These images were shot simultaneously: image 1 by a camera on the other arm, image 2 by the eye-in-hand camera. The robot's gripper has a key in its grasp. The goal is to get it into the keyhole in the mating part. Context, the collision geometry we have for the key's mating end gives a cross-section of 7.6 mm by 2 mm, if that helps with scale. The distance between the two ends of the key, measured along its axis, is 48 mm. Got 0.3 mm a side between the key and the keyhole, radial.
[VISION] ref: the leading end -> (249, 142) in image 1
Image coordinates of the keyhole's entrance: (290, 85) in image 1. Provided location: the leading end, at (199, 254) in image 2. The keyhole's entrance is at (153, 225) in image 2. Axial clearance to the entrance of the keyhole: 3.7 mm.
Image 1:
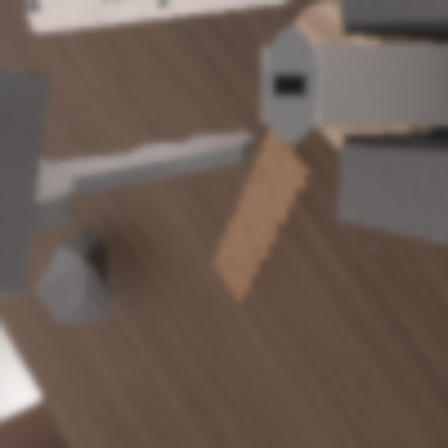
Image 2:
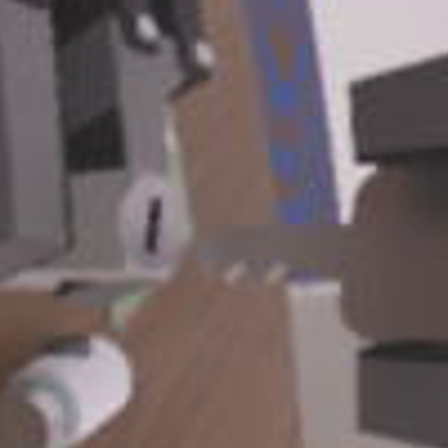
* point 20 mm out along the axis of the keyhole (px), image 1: (130, 85)
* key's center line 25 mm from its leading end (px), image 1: (50, 180)
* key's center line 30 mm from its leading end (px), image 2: (386, 253)
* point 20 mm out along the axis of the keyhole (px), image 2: (258, 220)
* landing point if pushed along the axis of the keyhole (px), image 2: (181, 254)
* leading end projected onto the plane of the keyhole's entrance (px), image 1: (277, 141)
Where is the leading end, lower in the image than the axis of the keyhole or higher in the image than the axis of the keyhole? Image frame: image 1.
lower
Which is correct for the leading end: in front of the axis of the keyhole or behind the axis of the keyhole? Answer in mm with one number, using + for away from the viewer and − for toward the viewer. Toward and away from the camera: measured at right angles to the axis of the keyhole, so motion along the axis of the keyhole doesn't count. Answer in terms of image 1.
3.3
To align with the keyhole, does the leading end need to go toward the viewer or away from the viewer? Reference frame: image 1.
toward
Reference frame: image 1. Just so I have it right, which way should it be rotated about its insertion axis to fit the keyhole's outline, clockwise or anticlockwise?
Anticlockwise
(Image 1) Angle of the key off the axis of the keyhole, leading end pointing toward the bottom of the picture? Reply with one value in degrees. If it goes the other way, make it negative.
-9
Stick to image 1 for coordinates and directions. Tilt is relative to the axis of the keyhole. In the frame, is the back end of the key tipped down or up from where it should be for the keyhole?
down
